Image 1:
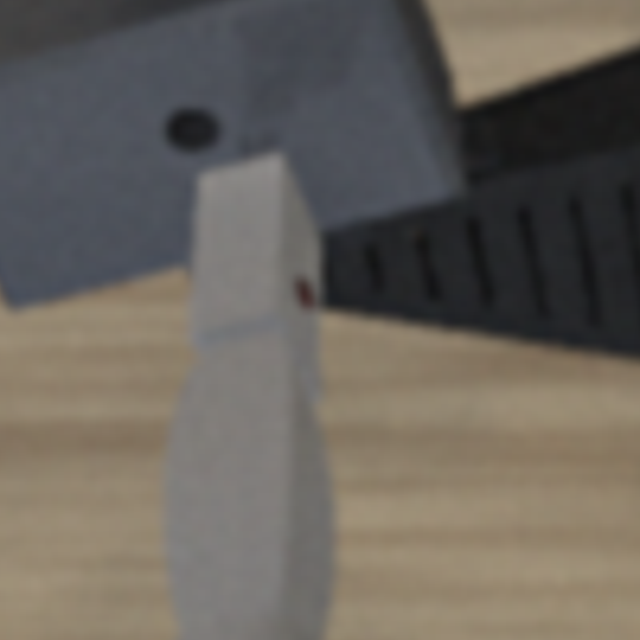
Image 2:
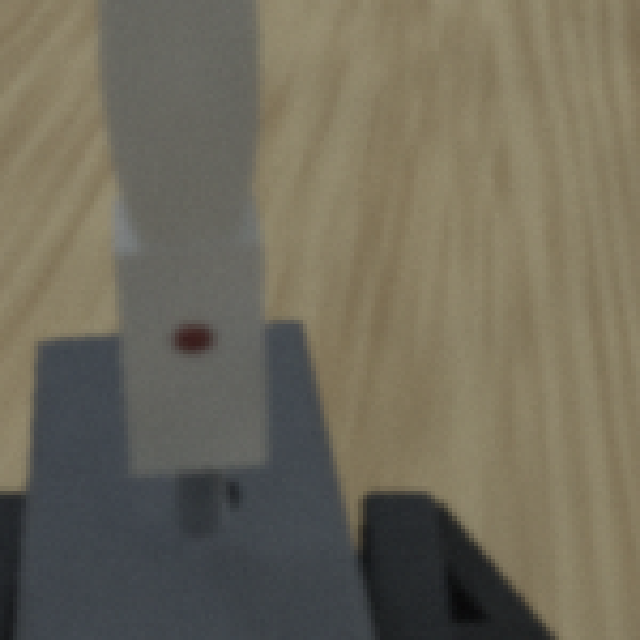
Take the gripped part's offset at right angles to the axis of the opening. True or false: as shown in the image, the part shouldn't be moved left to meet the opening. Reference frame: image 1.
False
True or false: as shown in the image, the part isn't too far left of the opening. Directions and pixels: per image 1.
True
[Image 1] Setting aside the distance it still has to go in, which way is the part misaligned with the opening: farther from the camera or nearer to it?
Nearer
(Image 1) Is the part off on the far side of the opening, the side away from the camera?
No
